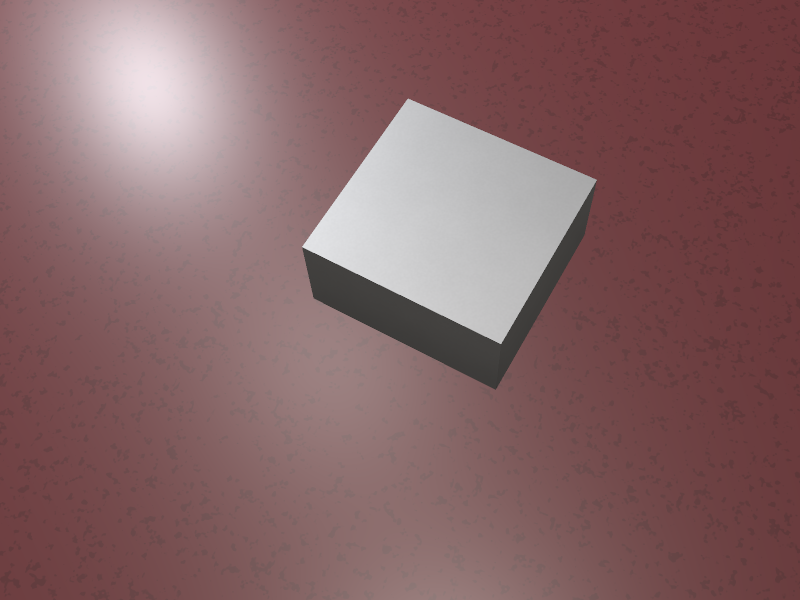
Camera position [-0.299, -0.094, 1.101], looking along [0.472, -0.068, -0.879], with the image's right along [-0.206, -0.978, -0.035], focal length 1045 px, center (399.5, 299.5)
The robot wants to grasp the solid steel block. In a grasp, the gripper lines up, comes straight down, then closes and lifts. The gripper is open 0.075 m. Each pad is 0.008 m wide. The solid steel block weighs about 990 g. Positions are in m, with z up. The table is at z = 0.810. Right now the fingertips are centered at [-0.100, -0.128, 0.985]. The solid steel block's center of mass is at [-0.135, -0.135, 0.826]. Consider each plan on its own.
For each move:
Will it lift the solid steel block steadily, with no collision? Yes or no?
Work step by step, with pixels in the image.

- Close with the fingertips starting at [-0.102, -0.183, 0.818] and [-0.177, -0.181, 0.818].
Open fingertips: [568, 143] and [633, 341]
Their height above the table: 0.008 m
Way in: clear.
The fingers overlap it by 0.023 m from their tips.
They meet a corner or a slope.
That's too steep for friction to hold.
Answer: No

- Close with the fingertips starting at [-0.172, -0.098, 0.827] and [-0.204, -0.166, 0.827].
Open fingertips: [353, 369] and [614, 422]
Their height above the table: 0.017 m
Way in: clear.
Between the pads: nothing. They close 0.006 m to the side of it.
Answer: No

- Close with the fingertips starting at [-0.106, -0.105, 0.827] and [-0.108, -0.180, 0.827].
Open fingertips: [336, 181] and [566, 143]
Their height above the table: 0.017 m
Way in: clear.
The fingers overlap it by 0.015 m from their tips.
They meet a corner or a slope.
That's too steep for friction to hold.
Answer: No
